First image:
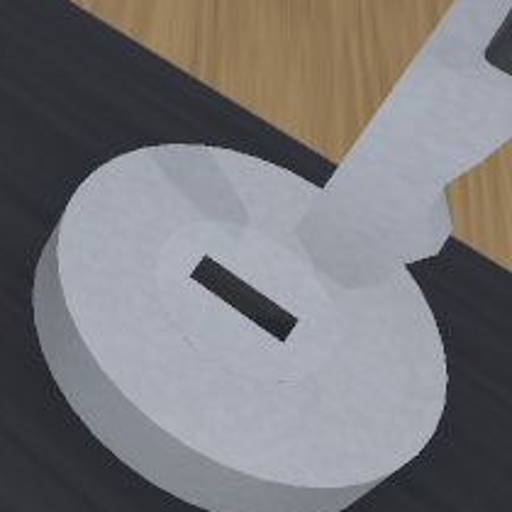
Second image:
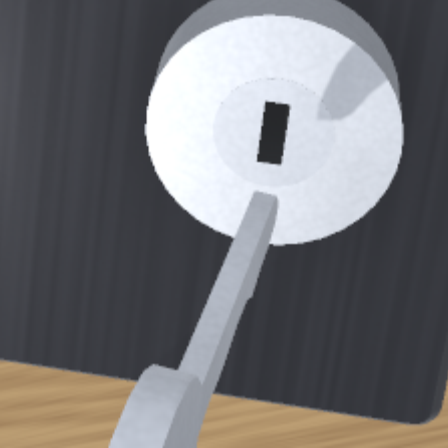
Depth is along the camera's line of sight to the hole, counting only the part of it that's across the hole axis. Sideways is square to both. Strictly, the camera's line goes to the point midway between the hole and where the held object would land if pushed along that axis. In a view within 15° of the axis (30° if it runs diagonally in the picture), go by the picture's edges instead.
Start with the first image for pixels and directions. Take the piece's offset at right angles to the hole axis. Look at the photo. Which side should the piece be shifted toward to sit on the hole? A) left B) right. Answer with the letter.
A
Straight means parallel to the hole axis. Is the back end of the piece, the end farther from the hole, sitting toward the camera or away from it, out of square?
Toward the camera
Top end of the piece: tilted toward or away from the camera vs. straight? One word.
toward
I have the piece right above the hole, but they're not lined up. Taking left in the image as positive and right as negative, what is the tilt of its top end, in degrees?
2°
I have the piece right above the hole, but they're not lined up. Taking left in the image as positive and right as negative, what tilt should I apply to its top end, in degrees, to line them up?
-2°
